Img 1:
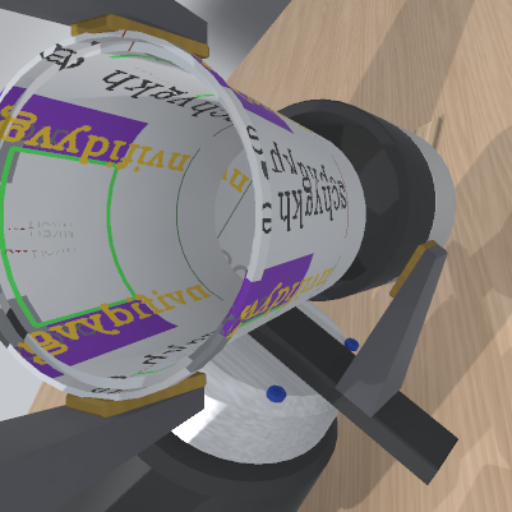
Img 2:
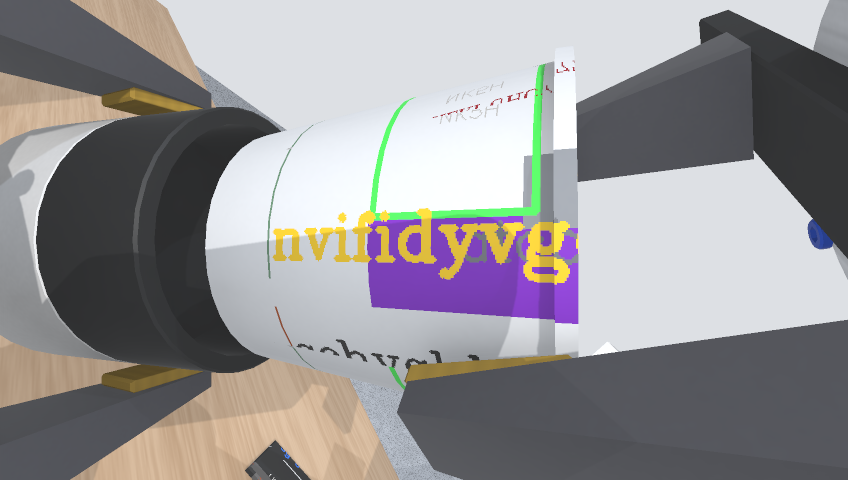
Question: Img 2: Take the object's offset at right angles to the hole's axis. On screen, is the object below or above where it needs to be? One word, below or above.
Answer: below
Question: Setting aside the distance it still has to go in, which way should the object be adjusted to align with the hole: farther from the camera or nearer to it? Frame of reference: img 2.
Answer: Farther
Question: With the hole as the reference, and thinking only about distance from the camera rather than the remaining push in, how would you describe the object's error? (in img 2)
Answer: Closer to the camera than the target
